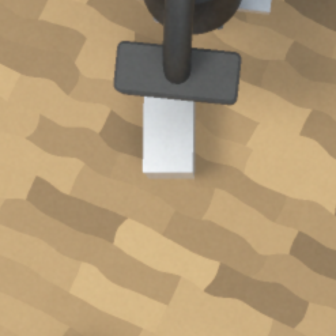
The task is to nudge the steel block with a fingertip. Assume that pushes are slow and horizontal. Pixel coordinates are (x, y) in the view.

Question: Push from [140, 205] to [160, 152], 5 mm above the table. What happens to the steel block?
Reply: It slides along with almost no turn.
